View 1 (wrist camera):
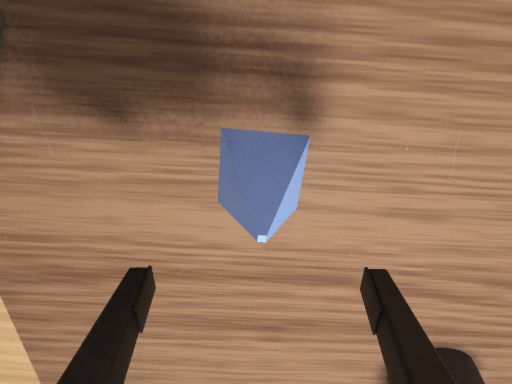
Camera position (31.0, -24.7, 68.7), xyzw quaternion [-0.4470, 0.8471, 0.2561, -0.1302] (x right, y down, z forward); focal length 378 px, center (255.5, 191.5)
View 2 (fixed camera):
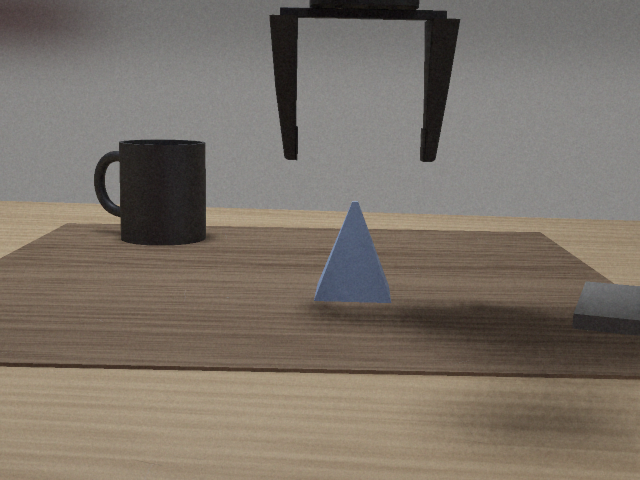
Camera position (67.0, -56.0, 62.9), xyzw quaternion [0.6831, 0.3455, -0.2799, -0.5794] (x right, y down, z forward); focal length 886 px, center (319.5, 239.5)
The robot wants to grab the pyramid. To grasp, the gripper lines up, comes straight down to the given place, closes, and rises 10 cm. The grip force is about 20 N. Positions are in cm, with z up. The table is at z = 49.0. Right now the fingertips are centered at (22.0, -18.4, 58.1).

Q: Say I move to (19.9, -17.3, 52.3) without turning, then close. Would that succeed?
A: No.

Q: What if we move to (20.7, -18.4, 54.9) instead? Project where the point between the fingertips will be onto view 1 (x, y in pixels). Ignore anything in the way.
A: (272, 242)

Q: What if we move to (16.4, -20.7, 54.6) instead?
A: (356, 273)

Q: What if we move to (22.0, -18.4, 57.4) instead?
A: (257, 263)

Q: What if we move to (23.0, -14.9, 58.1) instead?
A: (172, 295)
